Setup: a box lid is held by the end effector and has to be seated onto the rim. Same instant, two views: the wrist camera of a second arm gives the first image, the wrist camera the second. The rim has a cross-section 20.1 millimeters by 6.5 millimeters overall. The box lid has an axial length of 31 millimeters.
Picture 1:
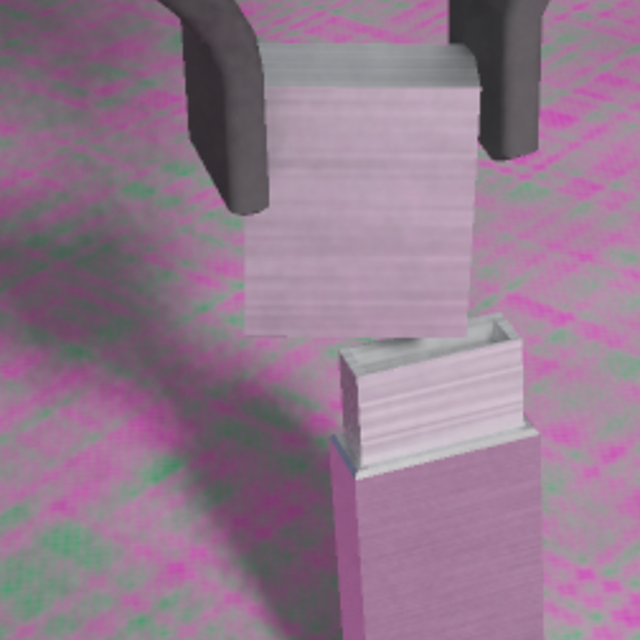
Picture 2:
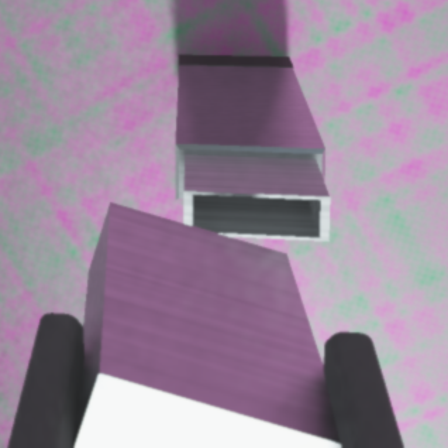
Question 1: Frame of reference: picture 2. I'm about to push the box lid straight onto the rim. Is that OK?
No. Swing the box lid's tail end 3.9 degrees left and 2.4 degrees towards the camera, pivoting on its leading end. Roll it 17.2 degrees counterclockwise, as seen from its tail end. Move the box lid 9.8 mm right and 1.8 mm towards the camera. Then guide it straight on.
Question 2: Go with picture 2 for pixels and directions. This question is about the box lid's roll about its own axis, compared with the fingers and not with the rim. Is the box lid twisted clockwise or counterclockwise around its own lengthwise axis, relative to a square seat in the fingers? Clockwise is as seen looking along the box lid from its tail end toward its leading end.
clockwise
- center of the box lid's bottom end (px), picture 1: (354, 313)
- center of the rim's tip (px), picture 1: (430, 343)
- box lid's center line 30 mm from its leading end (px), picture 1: (361, 69)
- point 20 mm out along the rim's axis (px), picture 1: (423, 190)
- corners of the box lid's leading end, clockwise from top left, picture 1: (245, 289), (459, 289), (466, 339), (245, 339)
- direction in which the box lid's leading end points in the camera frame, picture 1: [-0.03, 0.87, 0.49]
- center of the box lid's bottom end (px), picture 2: (186, 260)
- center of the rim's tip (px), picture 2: (255, 216)
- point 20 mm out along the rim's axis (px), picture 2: (270, 304)
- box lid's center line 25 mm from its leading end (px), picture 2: (202, 409)
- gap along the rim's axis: 7.9 mm
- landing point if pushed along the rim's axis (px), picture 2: (186, 229)
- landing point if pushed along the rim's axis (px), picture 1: (358, 373)
